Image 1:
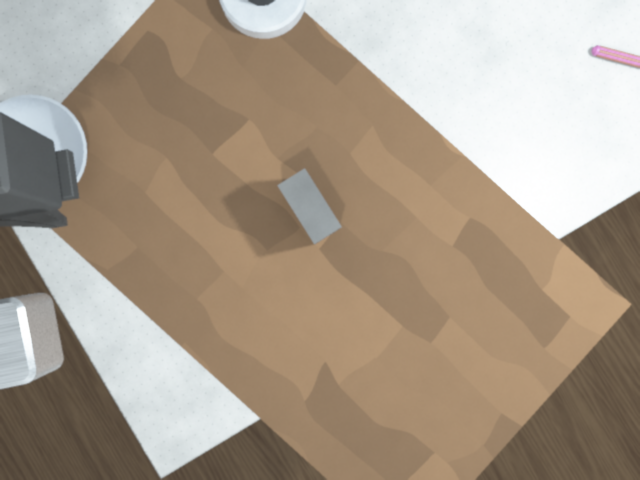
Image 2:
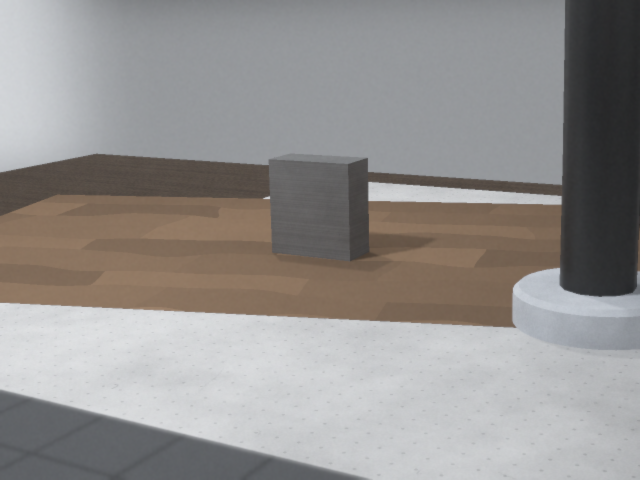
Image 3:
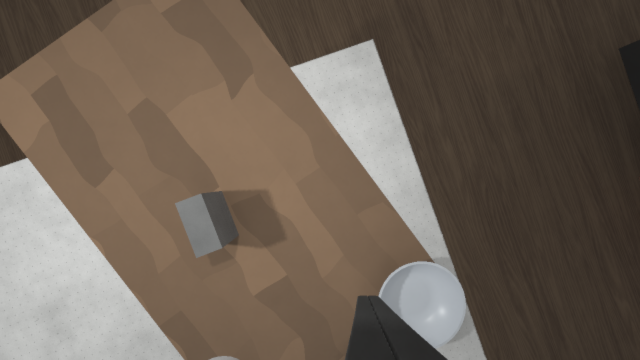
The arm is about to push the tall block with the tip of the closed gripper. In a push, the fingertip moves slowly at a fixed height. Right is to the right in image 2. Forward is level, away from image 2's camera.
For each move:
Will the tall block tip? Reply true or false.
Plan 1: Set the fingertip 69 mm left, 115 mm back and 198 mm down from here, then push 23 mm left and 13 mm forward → false
